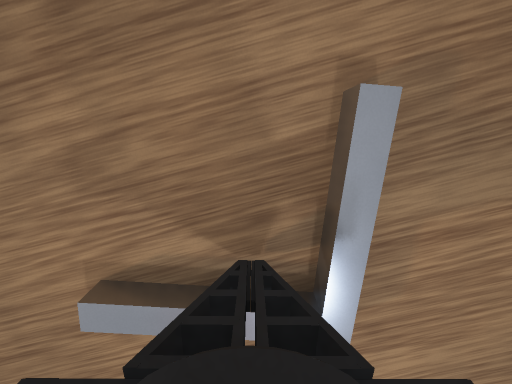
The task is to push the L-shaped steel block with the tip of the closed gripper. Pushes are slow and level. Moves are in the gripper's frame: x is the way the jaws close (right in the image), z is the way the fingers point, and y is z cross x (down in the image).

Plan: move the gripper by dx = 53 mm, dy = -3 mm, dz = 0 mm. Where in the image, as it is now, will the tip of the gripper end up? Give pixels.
[359, 261]

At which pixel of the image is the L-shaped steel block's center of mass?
[274, 268]

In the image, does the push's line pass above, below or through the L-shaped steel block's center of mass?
Through it

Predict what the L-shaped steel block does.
It slides along with almost no turn.

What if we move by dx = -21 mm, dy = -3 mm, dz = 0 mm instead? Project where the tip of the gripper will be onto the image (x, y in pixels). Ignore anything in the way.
[208, 258]

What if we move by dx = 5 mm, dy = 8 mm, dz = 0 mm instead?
[260, 279]

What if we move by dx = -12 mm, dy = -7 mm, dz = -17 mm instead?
[222, 274]
